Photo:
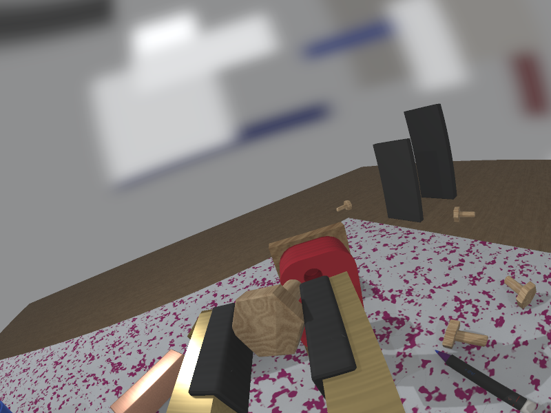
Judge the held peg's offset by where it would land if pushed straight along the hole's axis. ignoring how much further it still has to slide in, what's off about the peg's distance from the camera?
it's too close
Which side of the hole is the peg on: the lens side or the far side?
the lens side
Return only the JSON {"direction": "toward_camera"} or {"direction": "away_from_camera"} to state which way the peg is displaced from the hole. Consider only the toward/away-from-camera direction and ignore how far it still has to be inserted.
{"direction": "toward_camera"}
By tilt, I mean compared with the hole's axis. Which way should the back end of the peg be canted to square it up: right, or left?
It should be canted right.
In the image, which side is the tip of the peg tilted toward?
Right
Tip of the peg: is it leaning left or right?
Right.
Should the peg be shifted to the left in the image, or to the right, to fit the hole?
It should be shifted to the right.
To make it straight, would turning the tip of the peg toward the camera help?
Yes
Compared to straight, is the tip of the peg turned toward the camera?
No
